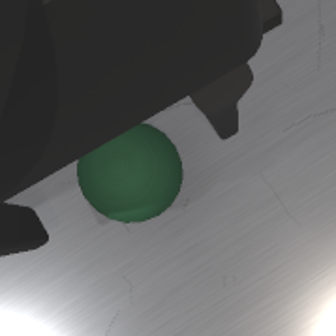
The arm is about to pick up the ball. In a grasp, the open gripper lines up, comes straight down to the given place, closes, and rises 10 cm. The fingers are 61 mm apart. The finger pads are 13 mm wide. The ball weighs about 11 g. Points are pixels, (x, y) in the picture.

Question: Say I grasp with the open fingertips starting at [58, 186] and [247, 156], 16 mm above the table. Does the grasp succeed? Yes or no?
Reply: Yes
